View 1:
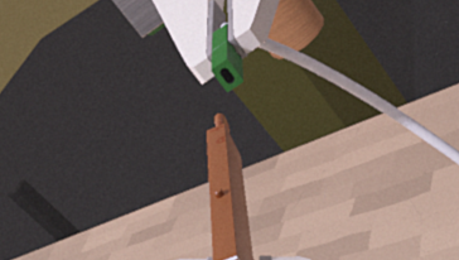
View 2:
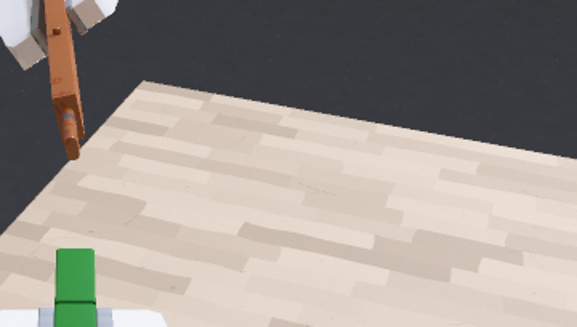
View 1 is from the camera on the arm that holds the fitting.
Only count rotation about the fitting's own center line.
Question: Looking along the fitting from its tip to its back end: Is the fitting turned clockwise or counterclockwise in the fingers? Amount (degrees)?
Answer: 22° clockwise
